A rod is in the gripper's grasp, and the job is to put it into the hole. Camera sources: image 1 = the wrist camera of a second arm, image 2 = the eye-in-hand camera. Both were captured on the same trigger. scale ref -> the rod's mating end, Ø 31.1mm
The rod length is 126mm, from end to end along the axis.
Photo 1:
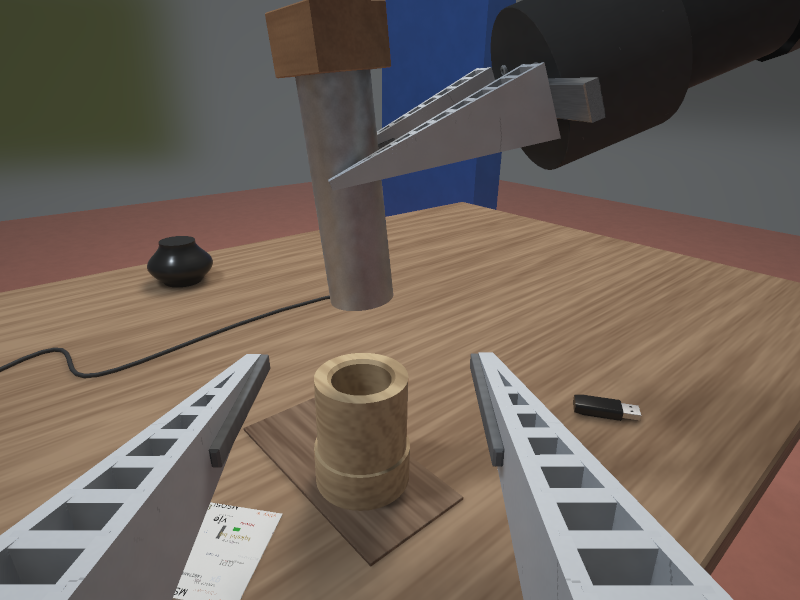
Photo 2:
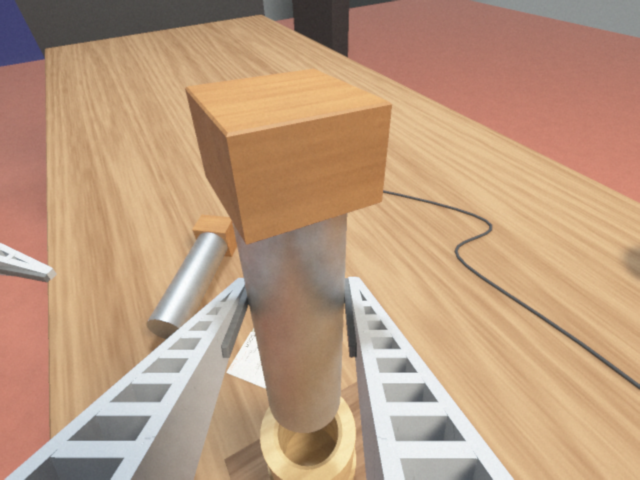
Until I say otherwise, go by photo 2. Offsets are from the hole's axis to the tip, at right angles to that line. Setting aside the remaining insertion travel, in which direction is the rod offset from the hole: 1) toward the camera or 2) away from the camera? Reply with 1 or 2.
1
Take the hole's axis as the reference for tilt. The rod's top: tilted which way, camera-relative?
Away from the camera.
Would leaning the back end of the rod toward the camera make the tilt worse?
No
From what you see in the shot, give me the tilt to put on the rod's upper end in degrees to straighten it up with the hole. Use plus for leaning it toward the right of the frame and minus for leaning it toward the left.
-2°
